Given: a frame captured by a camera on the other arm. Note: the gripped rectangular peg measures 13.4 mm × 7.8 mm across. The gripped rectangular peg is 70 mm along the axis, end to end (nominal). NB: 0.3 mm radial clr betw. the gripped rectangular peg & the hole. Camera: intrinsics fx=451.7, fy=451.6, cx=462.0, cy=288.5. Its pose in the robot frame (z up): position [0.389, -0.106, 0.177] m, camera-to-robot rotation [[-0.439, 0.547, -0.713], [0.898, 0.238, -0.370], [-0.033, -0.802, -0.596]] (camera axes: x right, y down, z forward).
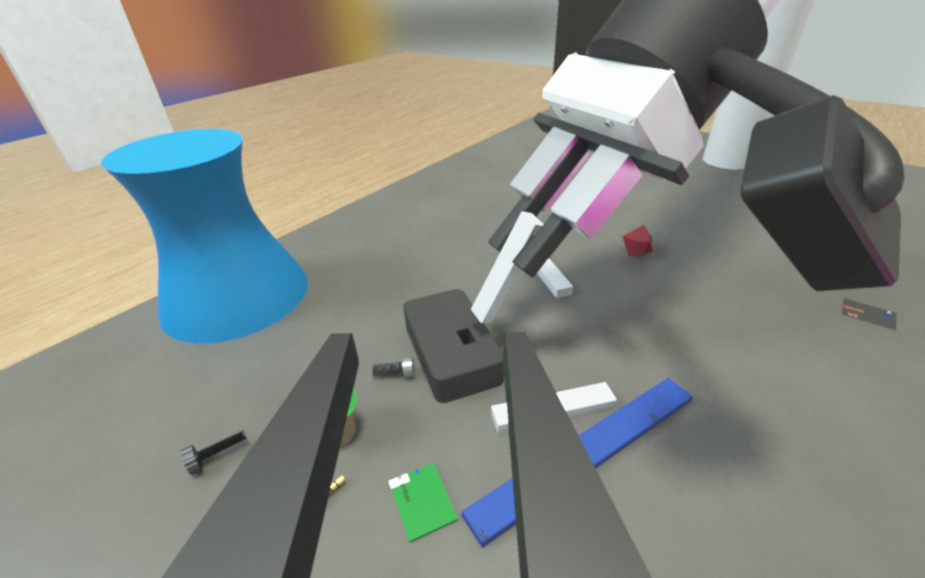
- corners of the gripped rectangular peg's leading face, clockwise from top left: [471, 308], [480, 309], [491, 322], [481, 323]
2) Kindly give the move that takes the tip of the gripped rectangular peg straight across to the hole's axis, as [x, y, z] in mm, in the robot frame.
[8.8, -6.4, 0.0]
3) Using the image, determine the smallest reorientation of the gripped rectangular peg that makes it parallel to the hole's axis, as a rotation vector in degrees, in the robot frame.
[20, 16, 0]
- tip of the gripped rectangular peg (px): [481, 315]
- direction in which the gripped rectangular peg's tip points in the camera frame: [-0.39, 0.79, 0.47]
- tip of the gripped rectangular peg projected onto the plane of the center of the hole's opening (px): [481, 330]
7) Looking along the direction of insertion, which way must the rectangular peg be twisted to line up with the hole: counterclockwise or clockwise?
clockwise
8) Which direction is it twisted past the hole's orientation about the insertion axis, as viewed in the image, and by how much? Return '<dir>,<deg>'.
counterclockwise,8.3
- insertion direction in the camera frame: [0.03, 0.80, 0.60]
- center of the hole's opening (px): [466, 335]
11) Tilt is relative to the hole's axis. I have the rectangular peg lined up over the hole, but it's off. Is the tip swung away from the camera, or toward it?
Toward the camera.
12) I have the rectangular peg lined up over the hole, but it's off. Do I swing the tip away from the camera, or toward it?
Away from the camera.
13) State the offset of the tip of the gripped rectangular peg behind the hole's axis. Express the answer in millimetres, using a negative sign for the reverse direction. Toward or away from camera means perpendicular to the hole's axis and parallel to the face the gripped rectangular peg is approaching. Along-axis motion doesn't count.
+5
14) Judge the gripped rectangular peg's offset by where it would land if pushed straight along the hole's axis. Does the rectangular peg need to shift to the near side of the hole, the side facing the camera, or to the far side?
near
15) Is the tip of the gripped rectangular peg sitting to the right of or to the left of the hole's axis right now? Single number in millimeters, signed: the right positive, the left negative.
+10
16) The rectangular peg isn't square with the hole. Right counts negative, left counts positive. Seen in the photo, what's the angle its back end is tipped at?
-25.0°
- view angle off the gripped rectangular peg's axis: 60.2°
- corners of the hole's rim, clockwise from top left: [456, 330], [468, 327], [476, 341], [463, 344]
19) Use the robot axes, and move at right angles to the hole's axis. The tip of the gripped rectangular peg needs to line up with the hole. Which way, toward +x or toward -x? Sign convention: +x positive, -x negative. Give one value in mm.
+9
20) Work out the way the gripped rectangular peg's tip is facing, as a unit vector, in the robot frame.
[0.27, -0.34, -0.90]
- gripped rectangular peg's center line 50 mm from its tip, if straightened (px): [480, 246]
